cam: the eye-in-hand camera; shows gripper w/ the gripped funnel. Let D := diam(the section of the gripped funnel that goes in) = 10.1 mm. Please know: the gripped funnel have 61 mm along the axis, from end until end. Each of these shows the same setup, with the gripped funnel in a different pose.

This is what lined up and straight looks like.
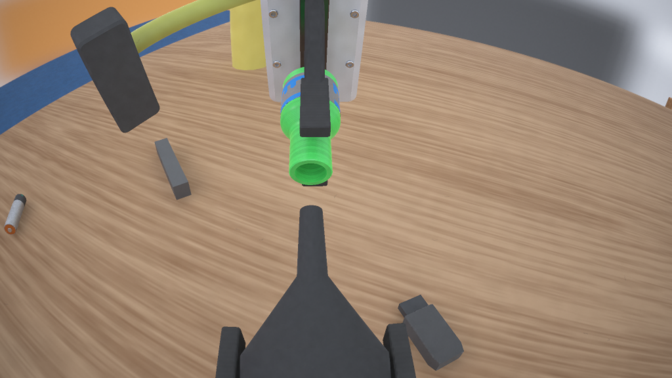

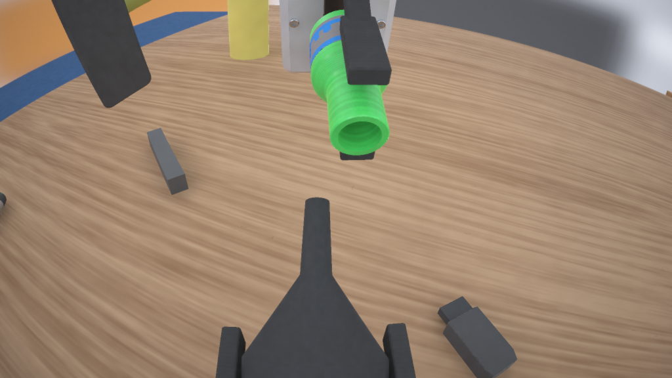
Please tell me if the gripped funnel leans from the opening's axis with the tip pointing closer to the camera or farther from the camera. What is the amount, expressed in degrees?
closer, 10°
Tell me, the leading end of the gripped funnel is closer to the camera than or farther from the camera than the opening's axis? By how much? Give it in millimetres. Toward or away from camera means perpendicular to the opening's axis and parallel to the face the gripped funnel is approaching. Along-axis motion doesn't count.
farther, 27.7 mm
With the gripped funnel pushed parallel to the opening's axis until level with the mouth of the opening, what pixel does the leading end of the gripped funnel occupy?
(317, 196)
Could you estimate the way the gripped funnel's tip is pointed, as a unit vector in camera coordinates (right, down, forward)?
[0.00, -0.92, 0.39]

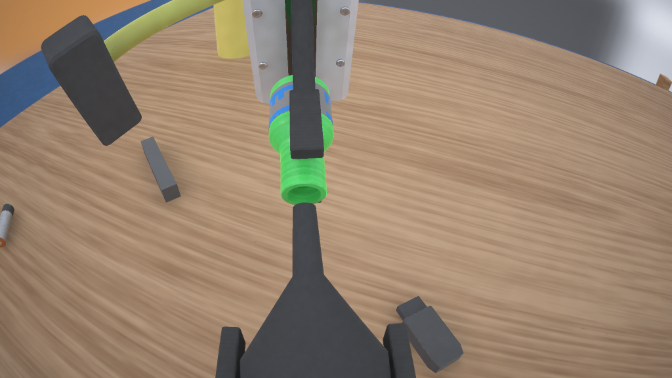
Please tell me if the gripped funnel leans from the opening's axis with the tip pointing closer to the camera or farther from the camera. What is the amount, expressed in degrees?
0°
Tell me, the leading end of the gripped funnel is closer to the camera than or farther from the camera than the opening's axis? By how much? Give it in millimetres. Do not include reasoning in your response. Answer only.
closer, 0.5 mm
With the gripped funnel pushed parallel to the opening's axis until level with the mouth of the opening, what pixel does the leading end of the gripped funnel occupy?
(303, 194)
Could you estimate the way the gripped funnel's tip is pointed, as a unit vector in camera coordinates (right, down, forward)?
[-0.09, -0.86, 0.50]

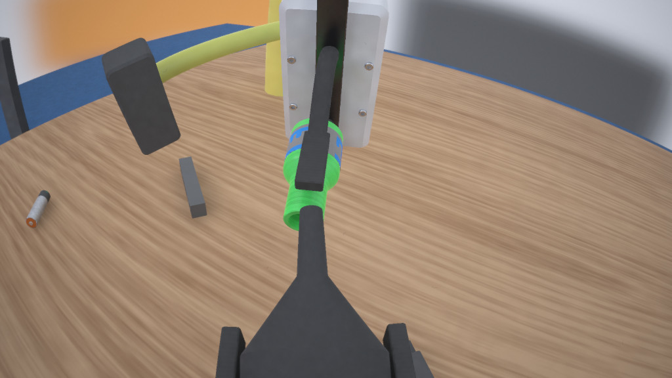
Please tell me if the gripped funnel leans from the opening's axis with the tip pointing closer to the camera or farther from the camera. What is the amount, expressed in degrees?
closer, 3°
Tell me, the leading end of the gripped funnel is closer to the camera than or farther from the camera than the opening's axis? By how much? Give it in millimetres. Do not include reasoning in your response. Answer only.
closer, 19.2 mm
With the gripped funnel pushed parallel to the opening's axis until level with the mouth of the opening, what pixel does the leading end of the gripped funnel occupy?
(313, 195)
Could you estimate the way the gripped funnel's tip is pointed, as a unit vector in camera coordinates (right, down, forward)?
[-0.05, -0.83, 0.55]
